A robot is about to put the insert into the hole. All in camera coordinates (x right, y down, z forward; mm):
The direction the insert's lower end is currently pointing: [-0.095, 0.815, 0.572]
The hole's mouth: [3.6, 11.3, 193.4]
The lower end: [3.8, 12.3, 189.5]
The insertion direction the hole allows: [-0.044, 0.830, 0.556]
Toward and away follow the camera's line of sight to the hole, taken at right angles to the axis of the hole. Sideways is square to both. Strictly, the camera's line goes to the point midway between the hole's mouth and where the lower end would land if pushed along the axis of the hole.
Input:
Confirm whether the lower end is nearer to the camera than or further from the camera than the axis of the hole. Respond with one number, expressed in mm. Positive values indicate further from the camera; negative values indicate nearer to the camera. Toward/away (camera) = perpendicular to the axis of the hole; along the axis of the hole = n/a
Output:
-3.7
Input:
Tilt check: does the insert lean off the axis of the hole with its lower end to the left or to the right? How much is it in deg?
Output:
3.0° left
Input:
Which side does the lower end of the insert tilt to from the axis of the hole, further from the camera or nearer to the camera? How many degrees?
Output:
1.1° further
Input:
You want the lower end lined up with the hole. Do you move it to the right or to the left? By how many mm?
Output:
0.3 mm left
